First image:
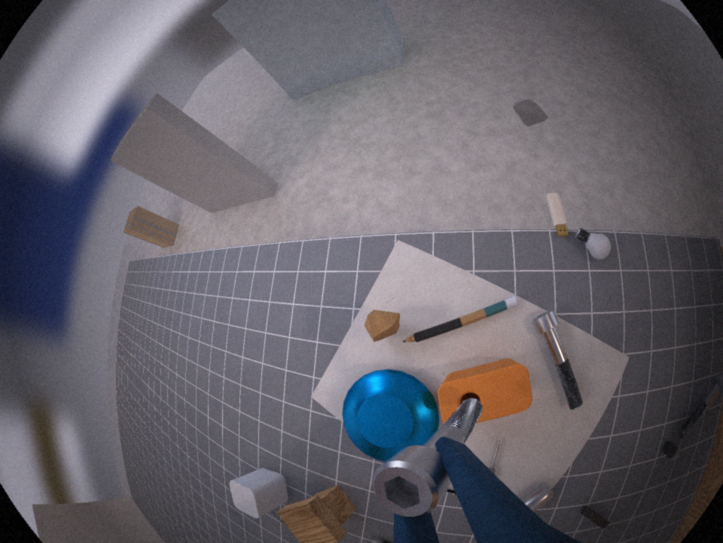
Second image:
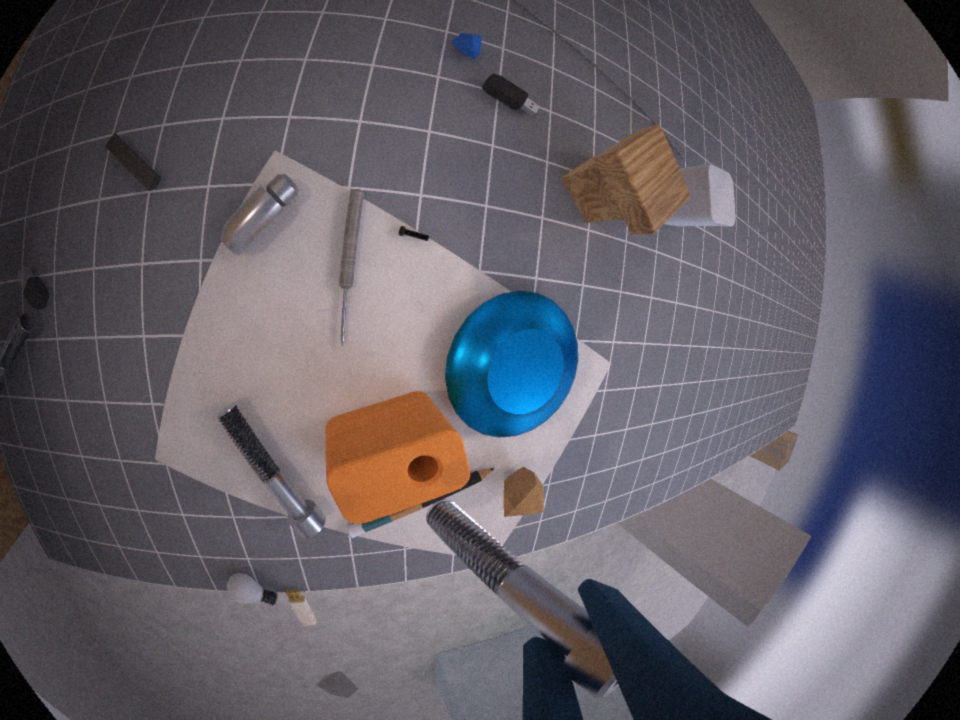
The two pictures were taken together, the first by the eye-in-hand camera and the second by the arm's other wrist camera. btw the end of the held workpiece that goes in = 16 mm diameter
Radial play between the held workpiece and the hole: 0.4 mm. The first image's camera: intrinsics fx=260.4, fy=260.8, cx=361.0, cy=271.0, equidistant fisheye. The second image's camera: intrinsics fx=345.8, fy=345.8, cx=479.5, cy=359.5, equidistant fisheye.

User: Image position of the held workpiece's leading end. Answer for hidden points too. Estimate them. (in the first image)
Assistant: (471,408)
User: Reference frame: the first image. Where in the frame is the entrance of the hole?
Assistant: (470,403)
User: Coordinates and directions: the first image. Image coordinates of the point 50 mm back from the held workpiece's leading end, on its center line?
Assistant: (450,437)
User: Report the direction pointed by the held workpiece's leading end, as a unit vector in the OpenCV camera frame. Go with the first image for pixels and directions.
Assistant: [0.58, 0.18, 0.80]
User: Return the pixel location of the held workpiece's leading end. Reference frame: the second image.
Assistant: (440,513)
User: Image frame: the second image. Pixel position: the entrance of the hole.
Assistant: (424,470)
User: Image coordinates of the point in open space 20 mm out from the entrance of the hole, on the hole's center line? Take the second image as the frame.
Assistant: (435,492)
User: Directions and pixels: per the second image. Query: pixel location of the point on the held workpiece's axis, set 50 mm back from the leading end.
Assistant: (511,580)
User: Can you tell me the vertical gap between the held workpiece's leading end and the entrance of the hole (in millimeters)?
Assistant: 31.3 mm
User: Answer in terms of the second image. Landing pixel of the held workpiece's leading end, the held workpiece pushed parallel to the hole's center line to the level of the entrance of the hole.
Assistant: (422,477)
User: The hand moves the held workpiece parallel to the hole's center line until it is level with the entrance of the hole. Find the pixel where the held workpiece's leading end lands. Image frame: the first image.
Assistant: (471,398)
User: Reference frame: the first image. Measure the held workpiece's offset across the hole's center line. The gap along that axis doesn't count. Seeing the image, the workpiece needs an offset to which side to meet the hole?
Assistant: The left
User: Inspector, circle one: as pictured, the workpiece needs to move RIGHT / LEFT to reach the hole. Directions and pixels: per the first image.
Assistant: Left
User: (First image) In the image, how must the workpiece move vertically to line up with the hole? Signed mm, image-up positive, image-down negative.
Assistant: -3.8 mm
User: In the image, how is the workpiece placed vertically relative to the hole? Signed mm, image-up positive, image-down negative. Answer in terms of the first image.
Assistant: +3.8 mm
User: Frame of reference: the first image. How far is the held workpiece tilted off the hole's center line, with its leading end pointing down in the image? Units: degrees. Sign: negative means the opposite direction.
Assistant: -2
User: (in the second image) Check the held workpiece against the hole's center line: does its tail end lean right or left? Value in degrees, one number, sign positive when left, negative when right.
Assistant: -12
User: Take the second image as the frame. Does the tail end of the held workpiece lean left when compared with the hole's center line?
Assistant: no
